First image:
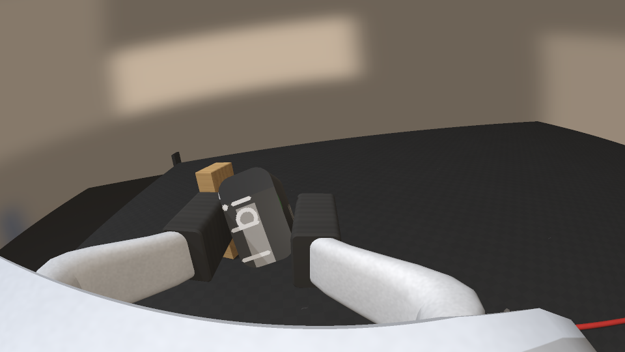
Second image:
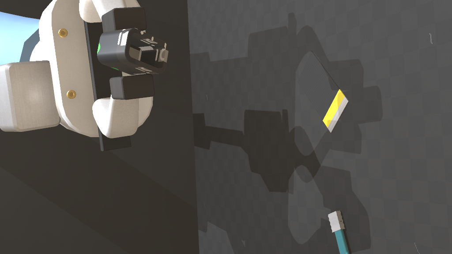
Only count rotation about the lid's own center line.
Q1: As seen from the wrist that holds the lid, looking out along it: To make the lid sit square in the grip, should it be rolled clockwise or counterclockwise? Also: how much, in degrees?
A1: 20.8 deg clockwise
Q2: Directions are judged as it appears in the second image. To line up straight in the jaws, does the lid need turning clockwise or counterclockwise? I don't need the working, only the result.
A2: counterclockwise
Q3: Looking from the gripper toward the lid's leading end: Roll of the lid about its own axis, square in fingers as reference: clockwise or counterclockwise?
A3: counterclockwise
